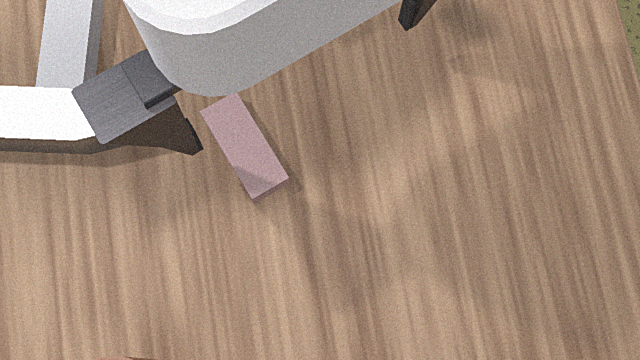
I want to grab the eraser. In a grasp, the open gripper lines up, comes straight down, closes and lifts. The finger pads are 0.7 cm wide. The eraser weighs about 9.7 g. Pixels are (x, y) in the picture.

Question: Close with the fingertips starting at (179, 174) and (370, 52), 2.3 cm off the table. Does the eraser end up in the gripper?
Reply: No.
